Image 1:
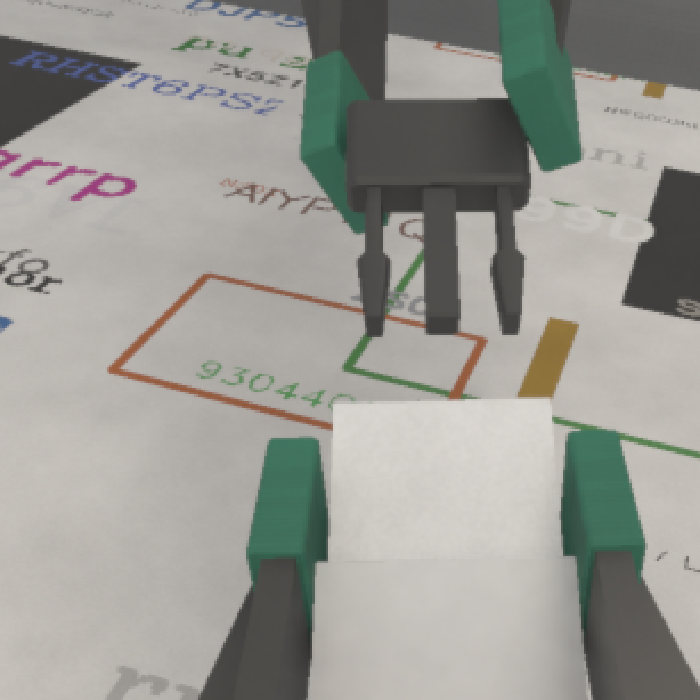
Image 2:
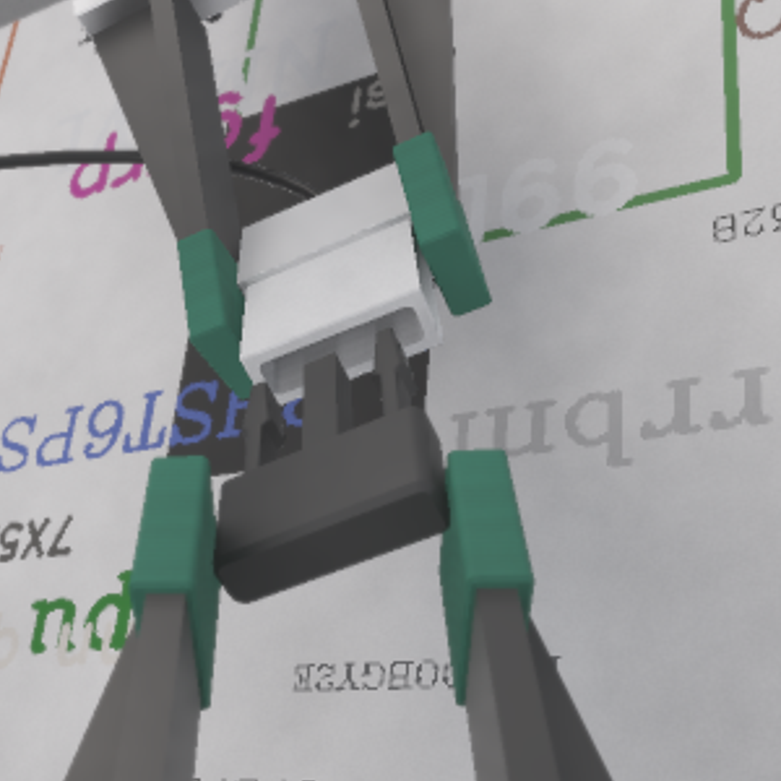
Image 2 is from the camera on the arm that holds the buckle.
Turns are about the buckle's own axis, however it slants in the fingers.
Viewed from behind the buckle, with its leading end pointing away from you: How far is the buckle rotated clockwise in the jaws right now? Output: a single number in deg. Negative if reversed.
-24
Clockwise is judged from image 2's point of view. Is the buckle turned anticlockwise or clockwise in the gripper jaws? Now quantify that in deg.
24° anticlockwise
